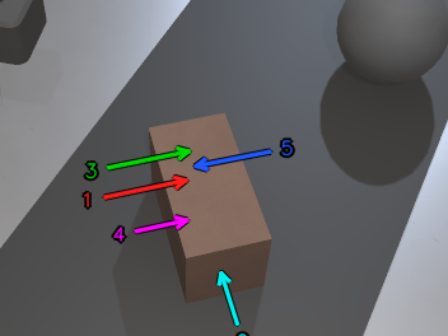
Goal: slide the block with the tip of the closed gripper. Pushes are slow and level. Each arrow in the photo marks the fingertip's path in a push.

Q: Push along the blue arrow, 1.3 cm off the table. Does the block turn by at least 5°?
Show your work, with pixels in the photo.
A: The push goes from [270, 151] to [195, 166].
In the photo, it goes mostly left.
The center of mass is at [205, 206]. Projected to the push's height, it's at [205, 217].
The push's line passes above the center of mass.
Pushing left, above the center of mass, turns it counterclockwise.
Answer: Yes
